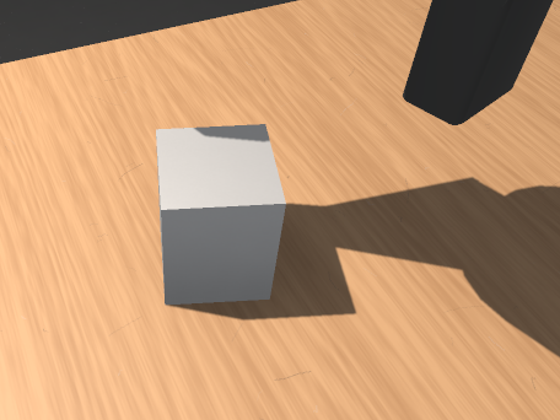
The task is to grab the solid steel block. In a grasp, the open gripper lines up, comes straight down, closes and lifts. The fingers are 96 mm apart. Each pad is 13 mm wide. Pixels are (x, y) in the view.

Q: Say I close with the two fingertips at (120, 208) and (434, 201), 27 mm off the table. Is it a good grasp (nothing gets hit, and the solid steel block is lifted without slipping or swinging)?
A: Yes
